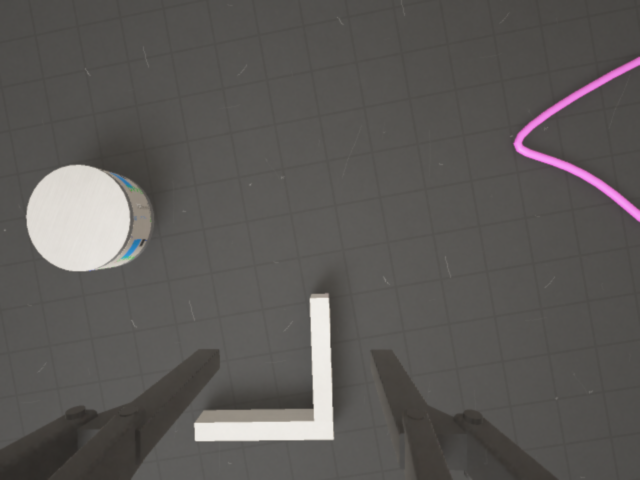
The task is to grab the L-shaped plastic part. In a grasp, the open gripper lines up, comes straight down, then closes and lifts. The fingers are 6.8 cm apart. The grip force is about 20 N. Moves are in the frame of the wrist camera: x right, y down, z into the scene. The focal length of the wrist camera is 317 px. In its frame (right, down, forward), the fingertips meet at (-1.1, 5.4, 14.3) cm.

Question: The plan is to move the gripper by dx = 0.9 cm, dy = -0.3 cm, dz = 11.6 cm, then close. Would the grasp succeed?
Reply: No
